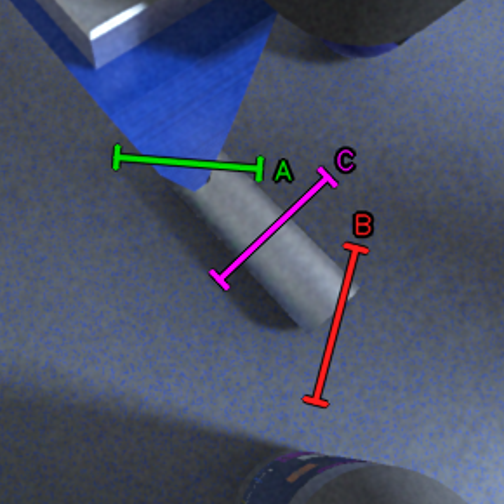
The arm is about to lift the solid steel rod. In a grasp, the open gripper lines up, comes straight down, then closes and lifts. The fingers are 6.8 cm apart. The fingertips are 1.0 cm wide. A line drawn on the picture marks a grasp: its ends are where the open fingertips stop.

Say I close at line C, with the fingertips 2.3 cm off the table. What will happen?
It slips out of the fingers as they lift.
